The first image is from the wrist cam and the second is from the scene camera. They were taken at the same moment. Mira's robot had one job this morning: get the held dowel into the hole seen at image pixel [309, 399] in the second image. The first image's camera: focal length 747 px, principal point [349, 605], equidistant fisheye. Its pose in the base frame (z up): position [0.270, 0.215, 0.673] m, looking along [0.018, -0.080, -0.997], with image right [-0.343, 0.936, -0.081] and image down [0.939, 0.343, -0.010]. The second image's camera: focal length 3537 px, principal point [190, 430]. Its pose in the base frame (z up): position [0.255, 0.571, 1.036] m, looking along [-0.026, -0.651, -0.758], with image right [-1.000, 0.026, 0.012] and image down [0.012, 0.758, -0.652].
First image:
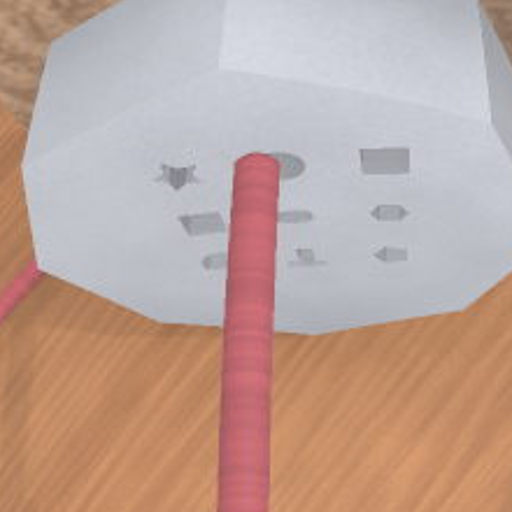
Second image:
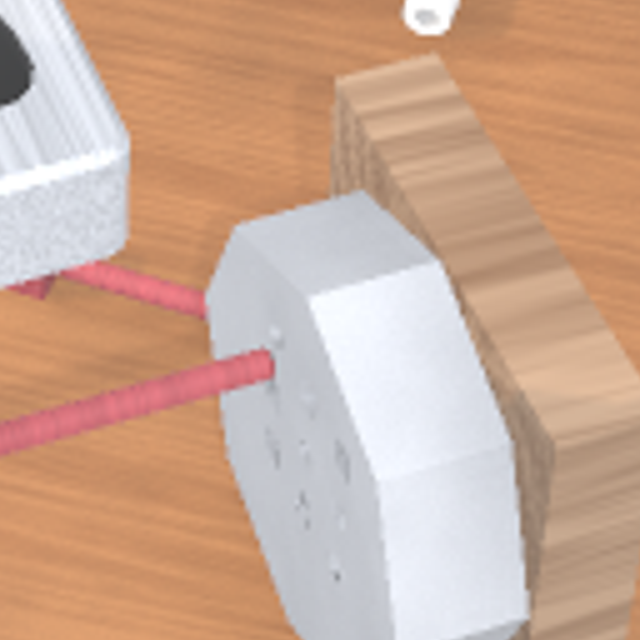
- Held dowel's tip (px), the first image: [257, 161]
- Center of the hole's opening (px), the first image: [279, 166]
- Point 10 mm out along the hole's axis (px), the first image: [276, 227]
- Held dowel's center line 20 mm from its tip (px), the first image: [249, 310]
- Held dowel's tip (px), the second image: [271, 362]
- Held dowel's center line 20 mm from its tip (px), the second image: [158, 394]
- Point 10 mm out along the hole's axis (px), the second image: [254, 414]
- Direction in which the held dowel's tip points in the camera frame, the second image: [0.93, -0.27, 0.25]
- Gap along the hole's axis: 7.2 mm
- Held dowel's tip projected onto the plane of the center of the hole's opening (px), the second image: [311, 350]
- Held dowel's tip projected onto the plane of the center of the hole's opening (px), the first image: [260, 116]
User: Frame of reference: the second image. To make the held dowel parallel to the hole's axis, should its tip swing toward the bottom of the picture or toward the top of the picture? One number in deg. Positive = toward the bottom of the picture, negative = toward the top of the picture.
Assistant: 0.0
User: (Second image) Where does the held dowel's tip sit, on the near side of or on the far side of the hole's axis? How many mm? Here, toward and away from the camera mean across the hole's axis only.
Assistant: 9.0 mm to the near side
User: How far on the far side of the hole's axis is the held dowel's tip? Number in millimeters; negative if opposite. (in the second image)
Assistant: -9.0
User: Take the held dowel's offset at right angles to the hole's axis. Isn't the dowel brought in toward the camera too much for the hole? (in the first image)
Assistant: Yes
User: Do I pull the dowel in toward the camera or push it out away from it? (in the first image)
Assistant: Push it out away from the camera, 11.5 mm.
